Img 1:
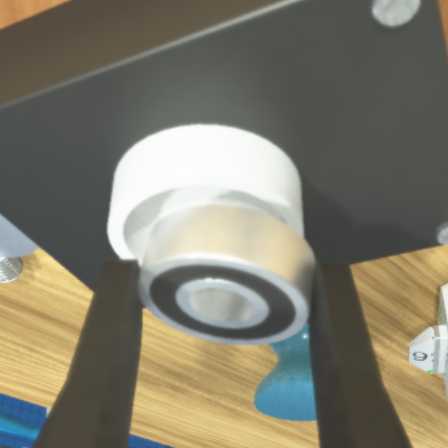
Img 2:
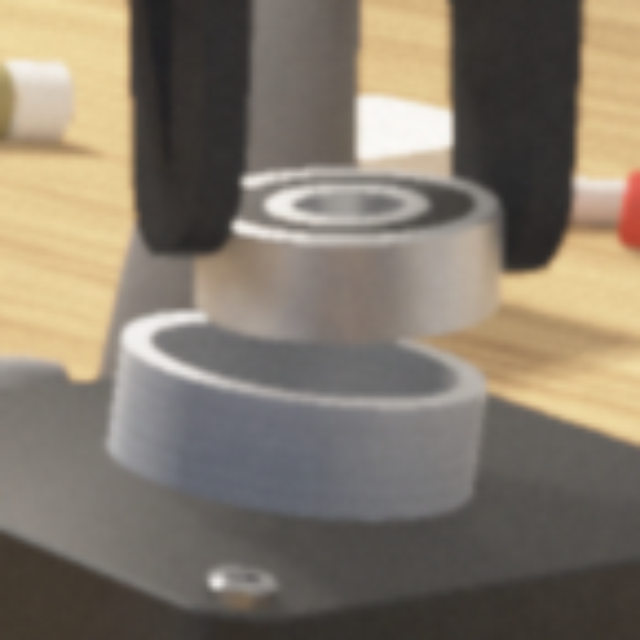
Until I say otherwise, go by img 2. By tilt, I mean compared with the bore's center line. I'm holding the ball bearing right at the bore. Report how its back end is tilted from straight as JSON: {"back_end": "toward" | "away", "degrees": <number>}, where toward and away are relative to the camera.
{"back_end": "toward", "degrees": 3.7}

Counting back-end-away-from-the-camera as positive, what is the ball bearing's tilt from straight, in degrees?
-3.7 degrees

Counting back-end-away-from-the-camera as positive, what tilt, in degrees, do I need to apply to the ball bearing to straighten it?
3.7 degrees

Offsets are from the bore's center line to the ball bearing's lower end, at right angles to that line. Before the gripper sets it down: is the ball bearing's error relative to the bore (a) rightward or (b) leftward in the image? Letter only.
a

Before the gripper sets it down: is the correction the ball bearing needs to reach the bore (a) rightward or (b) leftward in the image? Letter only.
b

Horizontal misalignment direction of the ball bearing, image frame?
right

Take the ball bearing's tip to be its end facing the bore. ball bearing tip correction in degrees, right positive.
-8.1

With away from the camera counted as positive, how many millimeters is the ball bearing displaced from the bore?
3.7 mm

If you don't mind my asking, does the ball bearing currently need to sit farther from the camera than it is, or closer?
closer

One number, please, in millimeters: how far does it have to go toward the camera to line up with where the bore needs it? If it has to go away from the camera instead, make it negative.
+3.7 mm
